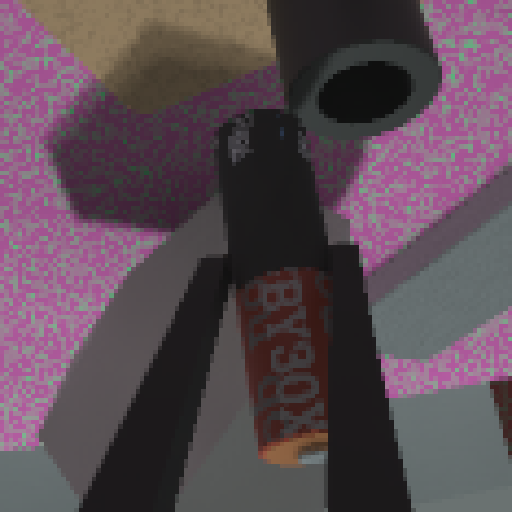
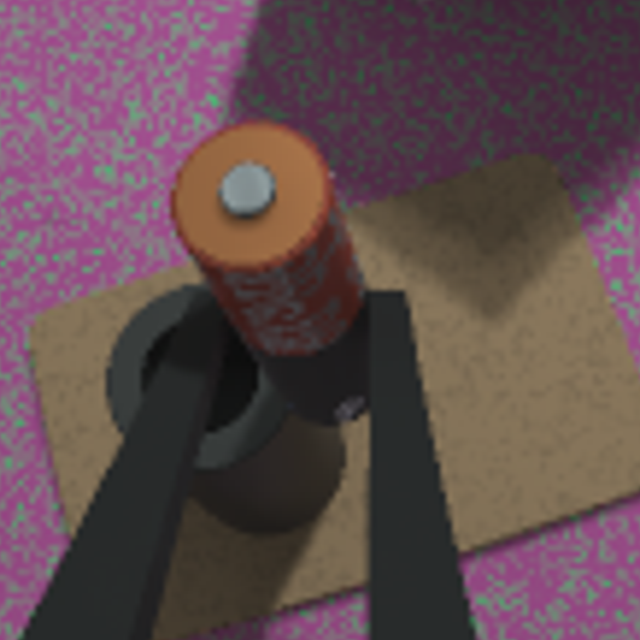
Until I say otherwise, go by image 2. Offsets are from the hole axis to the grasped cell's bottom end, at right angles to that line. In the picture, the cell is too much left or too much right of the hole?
Too much right
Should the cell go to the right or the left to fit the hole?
It should go to the left.
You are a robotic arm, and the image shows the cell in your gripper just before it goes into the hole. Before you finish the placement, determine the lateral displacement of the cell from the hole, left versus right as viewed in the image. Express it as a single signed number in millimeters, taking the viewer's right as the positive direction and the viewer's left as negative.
+17 mm
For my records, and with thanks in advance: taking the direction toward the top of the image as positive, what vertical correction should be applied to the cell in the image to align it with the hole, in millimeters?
+1 mm
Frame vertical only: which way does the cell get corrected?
Toward the top
